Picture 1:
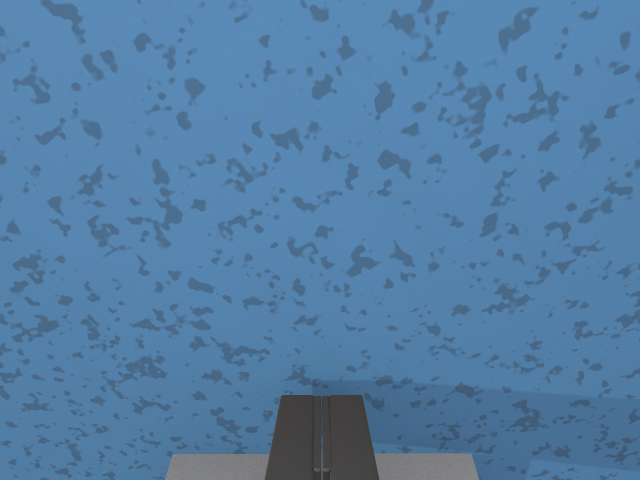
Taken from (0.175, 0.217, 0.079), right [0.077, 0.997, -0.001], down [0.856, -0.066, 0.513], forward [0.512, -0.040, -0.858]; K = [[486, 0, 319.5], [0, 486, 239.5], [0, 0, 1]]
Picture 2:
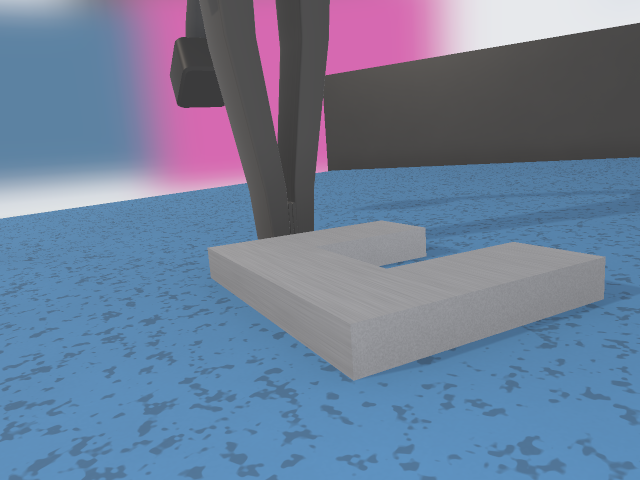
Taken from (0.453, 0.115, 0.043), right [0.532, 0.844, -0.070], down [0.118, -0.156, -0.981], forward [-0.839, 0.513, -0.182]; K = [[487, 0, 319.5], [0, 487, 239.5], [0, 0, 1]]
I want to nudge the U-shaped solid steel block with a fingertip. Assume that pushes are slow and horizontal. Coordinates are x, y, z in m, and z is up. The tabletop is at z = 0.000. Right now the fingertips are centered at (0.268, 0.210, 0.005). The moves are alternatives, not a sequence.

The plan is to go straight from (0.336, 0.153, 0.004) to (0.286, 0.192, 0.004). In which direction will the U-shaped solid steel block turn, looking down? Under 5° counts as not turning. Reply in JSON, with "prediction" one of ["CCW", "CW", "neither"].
{"prediction": "CW"}

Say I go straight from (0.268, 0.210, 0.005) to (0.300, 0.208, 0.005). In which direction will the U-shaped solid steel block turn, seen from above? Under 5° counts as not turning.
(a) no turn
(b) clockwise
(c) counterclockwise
a

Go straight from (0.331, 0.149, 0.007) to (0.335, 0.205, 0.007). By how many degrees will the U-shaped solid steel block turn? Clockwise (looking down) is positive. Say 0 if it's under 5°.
0

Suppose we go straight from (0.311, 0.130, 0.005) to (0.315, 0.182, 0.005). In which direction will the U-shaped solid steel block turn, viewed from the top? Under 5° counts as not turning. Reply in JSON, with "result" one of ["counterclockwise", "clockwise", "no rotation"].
{"result": "clockwise"}

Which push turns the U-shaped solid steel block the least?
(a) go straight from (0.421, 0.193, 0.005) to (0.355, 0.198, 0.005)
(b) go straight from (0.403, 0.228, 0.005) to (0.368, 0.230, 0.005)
(a)

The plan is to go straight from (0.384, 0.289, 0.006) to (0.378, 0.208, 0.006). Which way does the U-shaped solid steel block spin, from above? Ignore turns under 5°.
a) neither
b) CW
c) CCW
b

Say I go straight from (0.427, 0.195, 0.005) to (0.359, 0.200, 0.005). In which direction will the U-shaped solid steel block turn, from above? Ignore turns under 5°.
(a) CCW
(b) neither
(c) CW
b

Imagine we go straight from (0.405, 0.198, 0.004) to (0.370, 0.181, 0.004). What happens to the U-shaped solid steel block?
It slides, and turns clockwise by about 10° (seen from above).

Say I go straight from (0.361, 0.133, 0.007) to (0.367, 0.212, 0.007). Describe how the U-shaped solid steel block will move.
It slides, and turns counterclockwise by about 40° (seen from above).

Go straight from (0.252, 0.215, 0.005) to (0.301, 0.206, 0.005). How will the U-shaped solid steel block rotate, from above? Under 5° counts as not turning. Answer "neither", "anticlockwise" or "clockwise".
neither

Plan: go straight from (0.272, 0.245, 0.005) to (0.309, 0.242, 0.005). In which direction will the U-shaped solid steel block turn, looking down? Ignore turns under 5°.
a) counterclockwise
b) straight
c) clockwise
c
